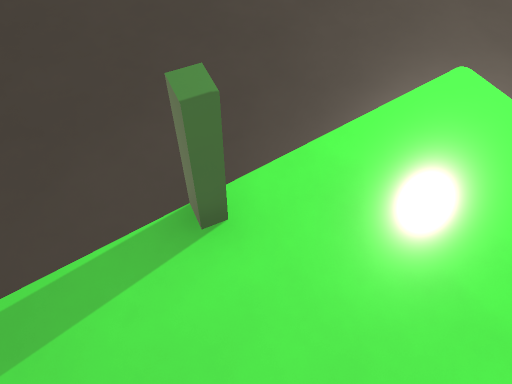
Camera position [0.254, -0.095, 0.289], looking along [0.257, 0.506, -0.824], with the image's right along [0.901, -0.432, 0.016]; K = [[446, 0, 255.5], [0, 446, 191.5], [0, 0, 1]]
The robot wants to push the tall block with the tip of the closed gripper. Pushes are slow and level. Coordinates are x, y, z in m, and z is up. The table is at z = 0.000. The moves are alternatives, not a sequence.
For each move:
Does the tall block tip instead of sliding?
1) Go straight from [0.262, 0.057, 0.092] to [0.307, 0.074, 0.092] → Yes
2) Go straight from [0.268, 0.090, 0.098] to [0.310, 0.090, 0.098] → Yes
